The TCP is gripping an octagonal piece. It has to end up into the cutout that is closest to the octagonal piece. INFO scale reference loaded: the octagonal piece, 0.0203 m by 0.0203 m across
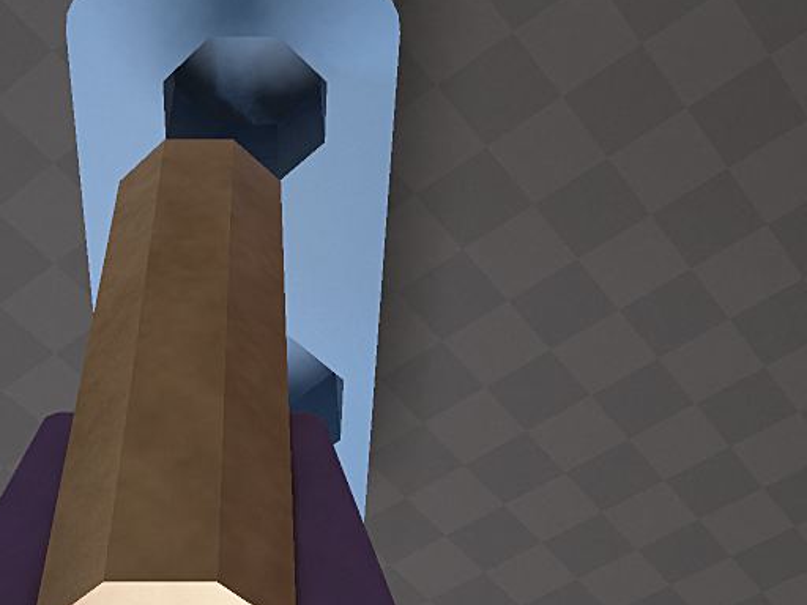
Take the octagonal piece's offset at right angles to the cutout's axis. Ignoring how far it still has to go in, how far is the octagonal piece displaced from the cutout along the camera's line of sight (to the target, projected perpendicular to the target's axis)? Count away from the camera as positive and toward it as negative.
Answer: +1.8 mm
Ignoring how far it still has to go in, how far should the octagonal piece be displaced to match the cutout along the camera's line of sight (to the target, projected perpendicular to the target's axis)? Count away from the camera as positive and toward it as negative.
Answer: -1.8 mm
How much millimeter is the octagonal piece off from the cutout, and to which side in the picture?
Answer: 5.0 mm to the left
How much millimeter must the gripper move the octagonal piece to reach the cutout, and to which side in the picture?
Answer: 5.0 mm to the right
